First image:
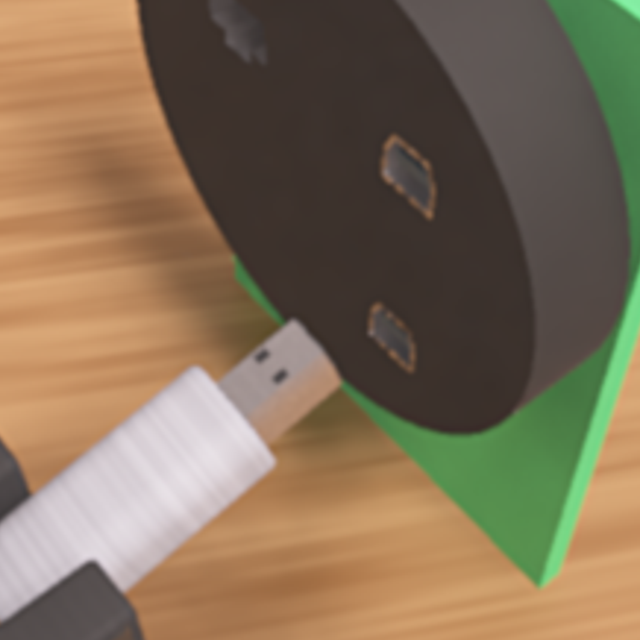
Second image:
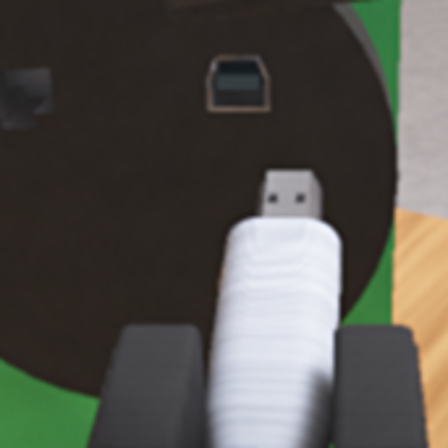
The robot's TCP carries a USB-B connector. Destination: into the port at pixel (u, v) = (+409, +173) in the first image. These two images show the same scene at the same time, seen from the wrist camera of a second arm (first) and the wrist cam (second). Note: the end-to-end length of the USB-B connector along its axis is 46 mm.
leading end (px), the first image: (316, 347)
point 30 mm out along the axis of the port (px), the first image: (210, 295)
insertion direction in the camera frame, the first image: [0.76, -0.48, 0.44]
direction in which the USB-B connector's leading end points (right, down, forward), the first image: [0.76, -0.62, 0.19]
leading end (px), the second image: (290, 191)
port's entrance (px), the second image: (237, 83)
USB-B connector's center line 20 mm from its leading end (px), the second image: (279, 299)
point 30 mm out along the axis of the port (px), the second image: (217, 157)
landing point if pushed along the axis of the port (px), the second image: (296, 135)
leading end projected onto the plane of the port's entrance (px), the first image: (449, 258)
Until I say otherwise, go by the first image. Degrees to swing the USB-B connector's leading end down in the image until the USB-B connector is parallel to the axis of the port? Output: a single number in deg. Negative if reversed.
6.6
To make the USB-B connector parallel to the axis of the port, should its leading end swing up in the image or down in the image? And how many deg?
6.6° down
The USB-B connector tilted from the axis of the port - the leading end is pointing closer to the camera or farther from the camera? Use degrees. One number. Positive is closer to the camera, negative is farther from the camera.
15.6
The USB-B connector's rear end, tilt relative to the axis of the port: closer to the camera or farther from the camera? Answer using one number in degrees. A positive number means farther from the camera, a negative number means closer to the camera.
15.6
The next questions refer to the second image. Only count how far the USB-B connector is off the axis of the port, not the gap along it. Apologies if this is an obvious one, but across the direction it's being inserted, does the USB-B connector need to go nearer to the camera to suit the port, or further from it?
nearer
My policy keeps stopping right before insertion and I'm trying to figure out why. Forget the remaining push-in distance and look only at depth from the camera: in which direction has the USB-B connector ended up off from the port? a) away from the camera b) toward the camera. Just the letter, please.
a
